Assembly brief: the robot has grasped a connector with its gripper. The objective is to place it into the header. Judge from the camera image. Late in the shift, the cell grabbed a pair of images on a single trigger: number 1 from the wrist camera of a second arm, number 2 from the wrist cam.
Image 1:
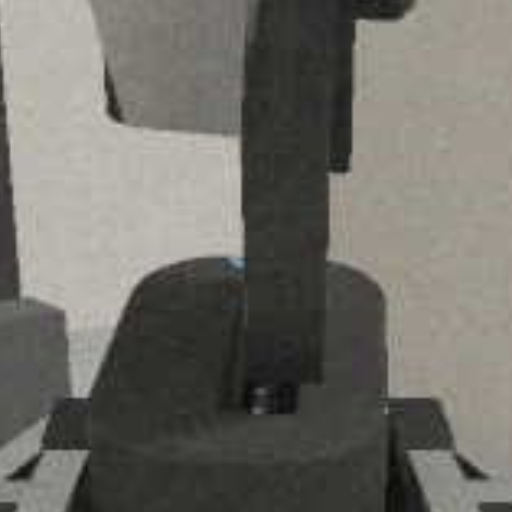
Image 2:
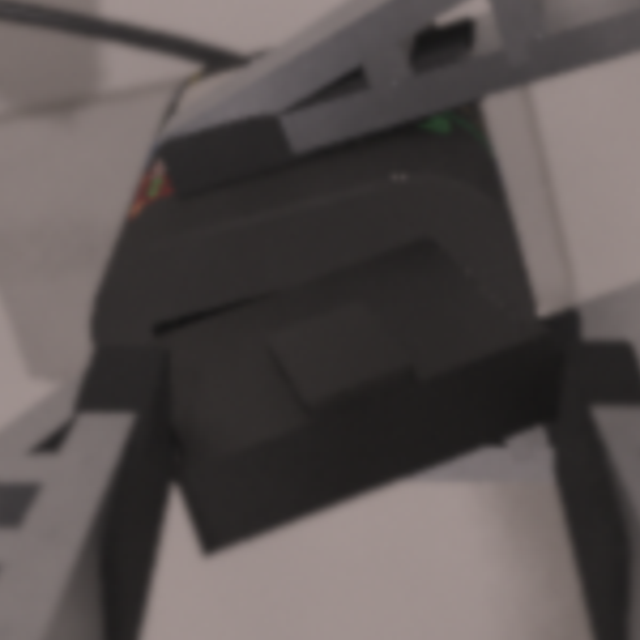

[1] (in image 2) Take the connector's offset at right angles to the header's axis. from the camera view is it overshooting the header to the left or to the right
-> to the left
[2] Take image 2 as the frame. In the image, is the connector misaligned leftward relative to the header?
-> Yes
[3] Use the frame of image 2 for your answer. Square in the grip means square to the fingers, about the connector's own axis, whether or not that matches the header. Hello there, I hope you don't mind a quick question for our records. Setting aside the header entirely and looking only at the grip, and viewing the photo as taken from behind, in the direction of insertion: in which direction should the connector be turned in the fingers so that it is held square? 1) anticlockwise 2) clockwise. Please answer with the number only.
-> 2
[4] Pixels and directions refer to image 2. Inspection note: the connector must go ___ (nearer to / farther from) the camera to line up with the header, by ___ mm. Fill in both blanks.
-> Farther from, 1.7 mm
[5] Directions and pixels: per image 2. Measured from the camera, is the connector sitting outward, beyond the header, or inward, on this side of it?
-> Inward
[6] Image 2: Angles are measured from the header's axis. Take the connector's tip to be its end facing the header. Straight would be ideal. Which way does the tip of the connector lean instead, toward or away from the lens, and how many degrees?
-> Away from the lens, 5.3°
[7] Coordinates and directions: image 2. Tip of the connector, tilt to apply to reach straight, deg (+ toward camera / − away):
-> 5.3°
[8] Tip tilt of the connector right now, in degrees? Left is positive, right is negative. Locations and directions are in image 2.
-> +13.0°
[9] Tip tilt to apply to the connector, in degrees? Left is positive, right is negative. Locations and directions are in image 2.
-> -13.0°
